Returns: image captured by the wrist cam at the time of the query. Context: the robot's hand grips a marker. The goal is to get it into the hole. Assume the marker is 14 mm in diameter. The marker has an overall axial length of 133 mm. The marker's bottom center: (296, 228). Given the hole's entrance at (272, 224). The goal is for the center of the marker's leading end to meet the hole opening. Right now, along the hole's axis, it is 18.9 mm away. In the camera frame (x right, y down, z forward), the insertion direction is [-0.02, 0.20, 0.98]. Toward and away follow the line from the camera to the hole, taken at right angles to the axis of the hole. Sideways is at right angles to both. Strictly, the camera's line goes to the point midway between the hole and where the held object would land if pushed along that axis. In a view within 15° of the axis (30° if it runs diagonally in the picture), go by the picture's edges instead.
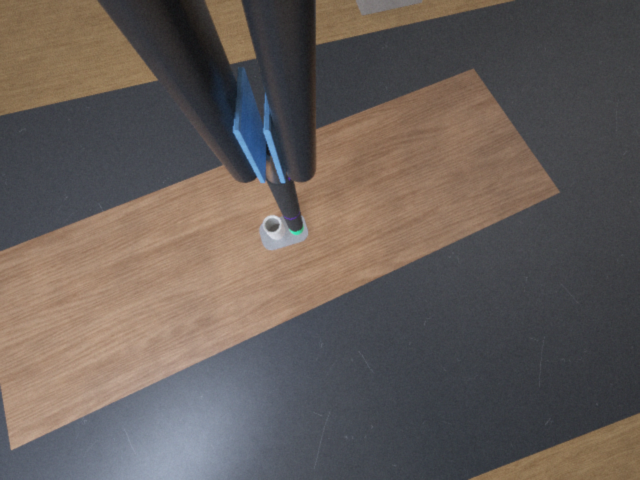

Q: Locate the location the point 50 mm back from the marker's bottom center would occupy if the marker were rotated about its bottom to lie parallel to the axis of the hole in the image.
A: (291, 211)

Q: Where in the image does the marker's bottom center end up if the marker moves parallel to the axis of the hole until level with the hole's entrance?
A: (298, 232)

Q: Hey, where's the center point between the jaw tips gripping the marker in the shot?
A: (273, 159)

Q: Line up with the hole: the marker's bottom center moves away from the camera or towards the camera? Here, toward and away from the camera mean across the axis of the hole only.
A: away

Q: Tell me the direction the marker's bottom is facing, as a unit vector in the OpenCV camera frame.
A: [-0.02, 0.20, 0.98]

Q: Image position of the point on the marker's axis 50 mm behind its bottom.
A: (291, 211)
